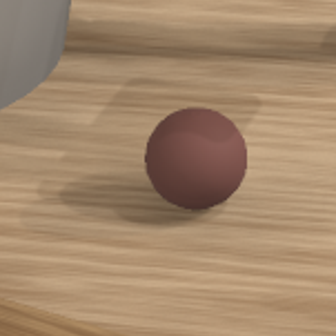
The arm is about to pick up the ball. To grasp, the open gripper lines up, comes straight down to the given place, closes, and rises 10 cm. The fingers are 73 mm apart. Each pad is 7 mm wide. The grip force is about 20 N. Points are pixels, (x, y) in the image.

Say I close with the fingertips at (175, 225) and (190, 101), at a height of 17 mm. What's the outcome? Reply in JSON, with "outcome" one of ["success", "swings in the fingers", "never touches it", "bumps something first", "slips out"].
{"outcome": "success"}
